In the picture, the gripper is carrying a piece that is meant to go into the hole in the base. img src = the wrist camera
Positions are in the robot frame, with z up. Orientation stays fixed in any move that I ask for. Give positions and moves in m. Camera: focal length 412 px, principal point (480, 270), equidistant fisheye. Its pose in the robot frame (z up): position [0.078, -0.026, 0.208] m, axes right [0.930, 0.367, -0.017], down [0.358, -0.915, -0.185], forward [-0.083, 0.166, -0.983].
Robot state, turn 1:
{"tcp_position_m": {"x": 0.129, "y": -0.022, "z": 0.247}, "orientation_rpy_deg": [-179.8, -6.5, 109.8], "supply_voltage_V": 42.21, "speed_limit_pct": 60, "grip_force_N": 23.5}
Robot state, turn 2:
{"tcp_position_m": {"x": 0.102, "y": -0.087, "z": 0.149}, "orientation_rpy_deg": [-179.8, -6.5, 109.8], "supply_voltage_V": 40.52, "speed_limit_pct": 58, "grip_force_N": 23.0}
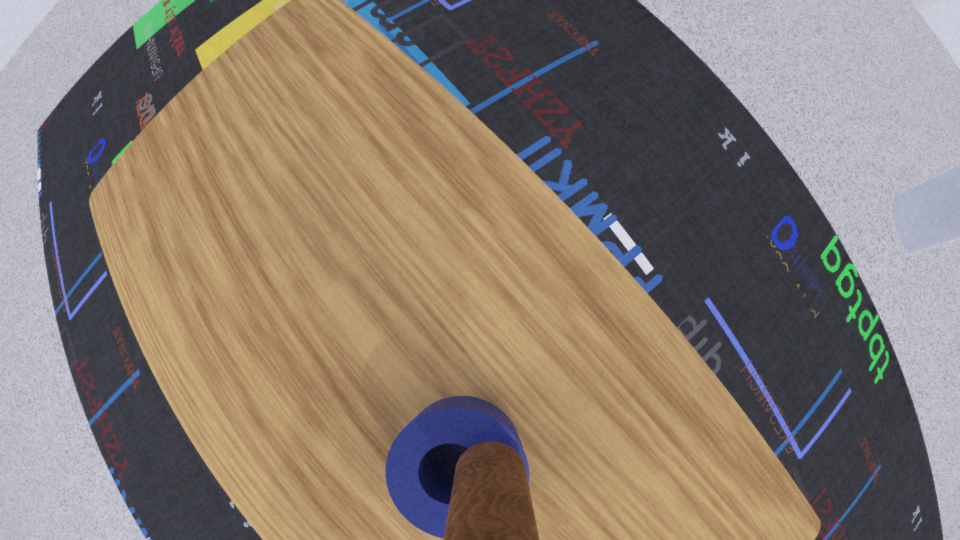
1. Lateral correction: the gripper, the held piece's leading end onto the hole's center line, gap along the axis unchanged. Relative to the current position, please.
{"x": -0.013, "y": -0.010, "z": 0.000}
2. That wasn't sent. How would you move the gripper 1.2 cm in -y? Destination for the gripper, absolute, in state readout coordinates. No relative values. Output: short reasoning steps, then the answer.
Now at {"x": 0.102, "y": -0.087, "z": 0.149}
Move by {"x": 0.000, "y": -0.012, "z": 0.000}
x: 0.102 + 0.000 = 0.102
y: -0.087 - 0.012 = -0.099
z: 0.149 + 0.000 = 0.149
So: {"x": 0.102, "y": -0.099, "z": 0.149}
